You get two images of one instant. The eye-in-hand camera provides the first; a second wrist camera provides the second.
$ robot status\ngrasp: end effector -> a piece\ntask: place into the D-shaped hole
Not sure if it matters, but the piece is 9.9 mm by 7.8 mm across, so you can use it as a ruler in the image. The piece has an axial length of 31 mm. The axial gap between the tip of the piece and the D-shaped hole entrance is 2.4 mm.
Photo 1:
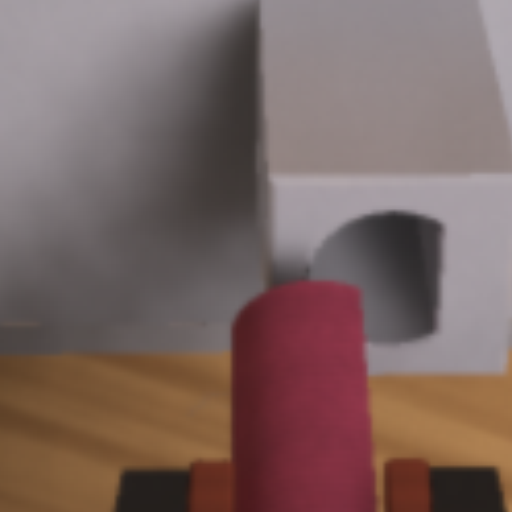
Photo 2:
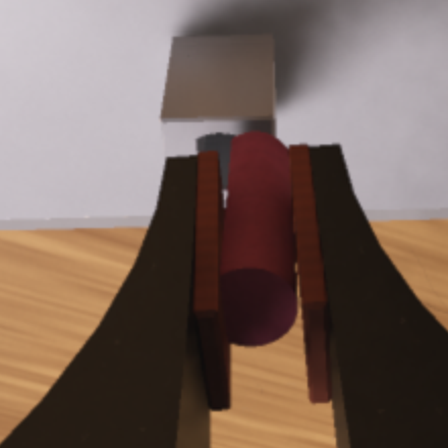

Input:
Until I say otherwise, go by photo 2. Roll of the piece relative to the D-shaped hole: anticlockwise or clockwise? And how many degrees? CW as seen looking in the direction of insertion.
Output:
2° anticlockwise
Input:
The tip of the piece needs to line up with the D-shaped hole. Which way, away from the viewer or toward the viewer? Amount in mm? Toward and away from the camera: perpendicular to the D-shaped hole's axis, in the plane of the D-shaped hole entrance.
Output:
2 mm away
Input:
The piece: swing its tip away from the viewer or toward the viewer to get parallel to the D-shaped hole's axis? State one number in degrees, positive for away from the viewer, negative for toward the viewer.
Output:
-12
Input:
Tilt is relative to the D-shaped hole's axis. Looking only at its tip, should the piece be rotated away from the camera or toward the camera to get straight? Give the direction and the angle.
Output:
Toward the camera, 12°
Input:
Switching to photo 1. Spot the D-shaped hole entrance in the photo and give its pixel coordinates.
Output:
[390, 281]
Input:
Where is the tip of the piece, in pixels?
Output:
[313, 332]
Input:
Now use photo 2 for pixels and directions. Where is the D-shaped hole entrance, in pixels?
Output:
[220, 162]
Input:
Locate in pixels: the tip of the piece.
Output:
[255, 164]
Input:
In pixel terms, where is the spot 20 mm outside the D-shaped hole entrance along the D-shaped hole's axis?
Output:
[213, 272]
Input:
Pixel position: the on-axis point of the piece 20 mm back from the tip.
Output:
[252, 249]
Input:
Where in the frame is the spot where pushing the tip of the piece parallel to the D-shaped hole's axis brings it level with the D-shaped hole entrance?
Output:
[255, 152]
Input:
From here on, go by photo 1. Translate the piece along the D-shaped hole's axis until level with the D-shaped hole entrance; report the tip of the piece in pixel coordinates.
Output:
[310, 303]
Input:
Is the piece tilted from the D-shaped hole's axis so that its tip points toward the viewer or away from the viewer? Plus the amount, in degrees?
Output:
12° toward
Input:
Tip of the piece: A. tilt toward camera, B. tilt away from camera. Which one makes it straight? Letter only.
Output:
B
